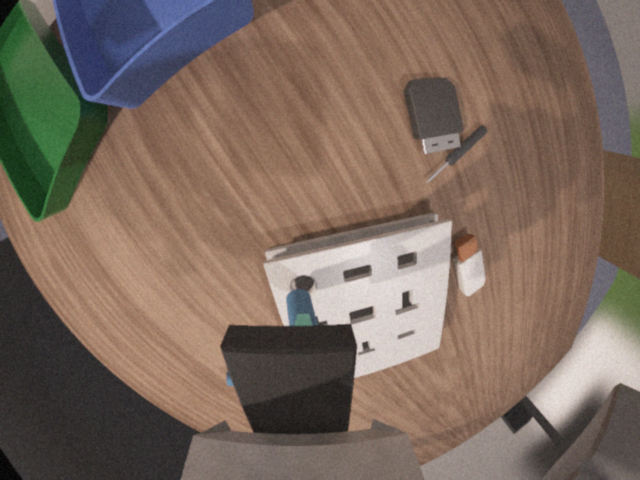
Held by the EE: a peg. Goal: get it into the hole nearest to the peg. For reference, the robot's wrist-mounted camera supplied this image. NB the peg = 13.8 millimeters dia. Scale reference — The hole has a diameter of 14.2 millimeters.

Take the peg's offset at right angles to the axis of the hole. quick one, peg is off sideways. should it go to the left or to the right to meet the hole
to the right

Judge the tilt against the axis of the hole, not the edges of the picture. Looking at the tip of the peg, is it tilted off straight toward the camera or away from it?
Toward

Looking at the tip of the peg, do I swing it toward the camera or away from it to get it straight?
Away
